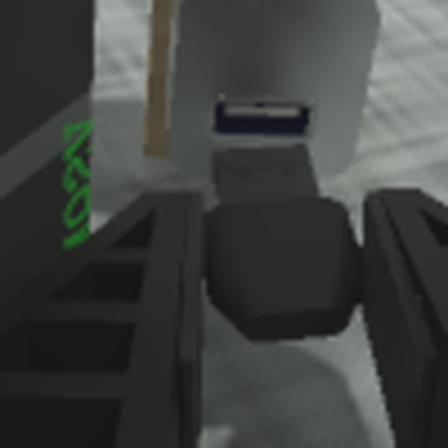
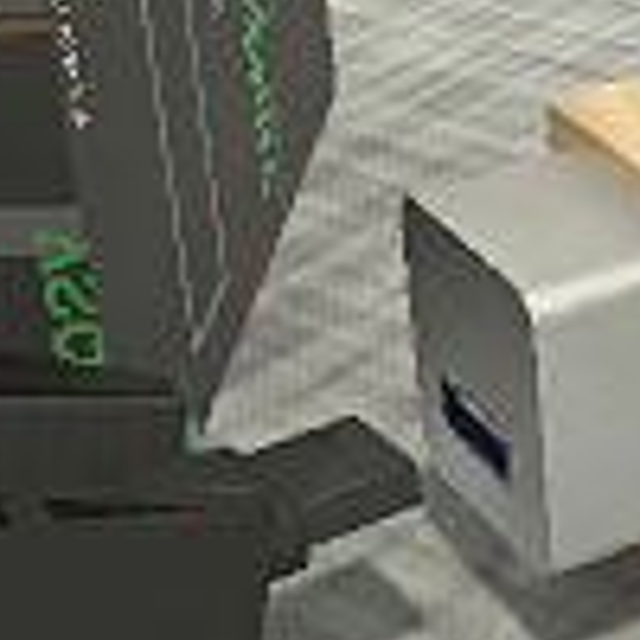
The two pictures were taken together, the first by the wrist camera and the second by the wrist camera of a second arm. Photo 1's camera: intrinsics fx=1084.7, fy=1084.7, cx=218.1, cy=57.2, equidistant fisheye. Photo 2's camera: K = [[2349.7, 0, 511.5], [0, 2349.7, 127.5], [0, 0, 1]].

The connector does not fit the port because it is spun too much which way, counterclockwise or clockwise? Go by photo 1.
counterclockwise
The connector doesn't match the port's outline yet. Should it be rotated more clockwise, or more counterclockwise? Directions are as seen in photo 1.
It should be rotated more clockwise.
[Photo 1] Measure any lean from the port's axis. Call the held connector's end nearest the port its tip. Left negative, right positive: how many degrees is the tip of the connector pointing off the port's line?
-3°
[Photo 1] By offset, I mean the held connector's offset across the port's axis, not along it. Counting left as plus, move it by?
-1.0 mm
